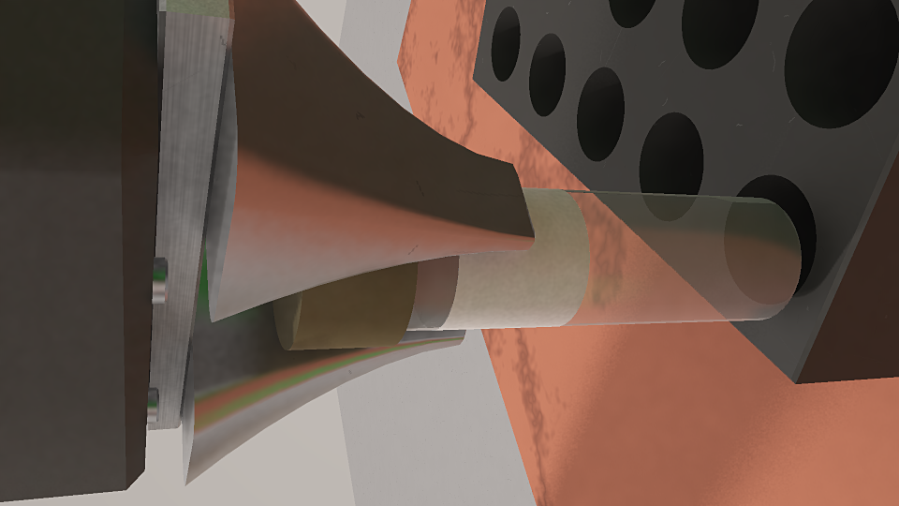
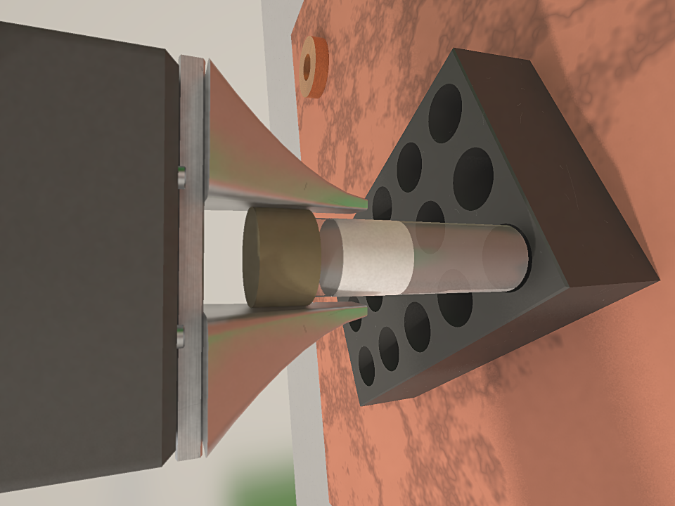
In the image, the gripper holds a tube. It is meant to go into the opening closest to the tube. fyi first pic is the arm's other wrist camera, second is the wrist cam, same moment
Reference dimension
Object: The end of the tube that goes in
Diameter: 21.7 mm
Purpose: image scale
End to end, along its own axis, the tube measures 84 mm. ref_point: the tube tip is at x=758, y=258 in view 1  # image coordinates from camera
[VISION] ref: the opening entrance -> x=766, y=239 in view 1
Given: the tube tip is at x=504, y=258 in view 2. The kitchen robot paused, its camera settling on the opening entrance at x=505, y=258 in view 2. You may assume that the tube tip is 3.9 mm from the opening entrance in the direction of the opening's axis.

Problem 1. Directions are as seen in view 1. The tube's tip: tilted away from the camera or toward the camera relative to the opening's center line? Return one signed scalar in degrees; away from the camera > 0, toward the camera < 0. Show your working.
If it were straight, the tube would be seen about 49° from end-on
It's seen about 47° from end-on
Its rear end leans 49 - 47 = 2° toward the camera, so its tip points away from the camera
Final answer: 2
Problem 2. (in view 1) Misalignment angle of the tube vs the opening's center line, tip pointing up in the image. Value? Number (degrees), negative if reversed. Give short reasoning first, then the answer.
Tip at x=758, y=258
50 mm back along its center line: x=503, y=257
If it were straight, that would be at x=498, y=260
The difference has a component of 3.1 px up in the image
At about 6.42 px/mm, that's 3.1 / 6.42 = 0.5 mm
Its rear end leans asin(0.5 / 50) = 1° that way, so its tip points down in the image
Final answer: -1
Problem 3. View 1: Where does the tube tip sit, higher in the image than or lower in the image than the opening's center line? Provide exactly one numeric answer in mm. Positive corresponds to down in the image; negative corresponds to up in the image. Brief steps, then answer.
Tip at x=758, y=258, opening at x=766, y=239
Gap along the axis ≈ 3.9 mm
Pushed straight in, it lands at x=775, y=258
Its miss has a component of 19.1 px down in the image
Scale that way ≈ 5.53 px/mm
Offset = 19.1 / 5.53 = 3.5 mm
Final answer: 3.5
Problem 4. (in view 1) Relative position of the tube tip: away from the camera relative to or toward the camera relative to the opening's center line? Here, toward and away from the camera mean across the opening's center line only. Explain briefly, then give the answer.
View 1: tip at x=758, y=258, opening at x=766, y=239
View 2: tip at x=504, y=258, opening at x=505, y=258
Let g be the gap along the axis, d the offset away from view 1's camera, and s the offset downward in view 1
s ≈ 3.4 mm
In view 1 it looks 1.4 mm out along the axis: 0.75 g + 0.66 d - 0.01 s = 1.4
In view 2 it looks 0.0 mm across the axis (down is positive): 0.82 d + 0.57 s = 0.0
Solving: g = 4.0 mm, d = -2.4 mm
Final answer: Toward
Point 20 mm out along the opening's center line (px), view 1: x=673, y=239
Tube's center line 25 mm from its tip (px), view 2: x=441, y=257
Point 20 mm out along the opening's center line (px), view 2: x=456, y=260
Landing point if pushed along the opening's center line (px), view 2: x=514, y=257
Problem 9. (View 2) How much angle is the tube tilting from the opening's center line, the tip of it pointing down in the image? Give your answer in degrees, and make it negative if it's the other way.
2
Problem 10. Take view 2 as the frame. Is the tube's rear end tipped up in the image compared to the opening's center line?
Yes
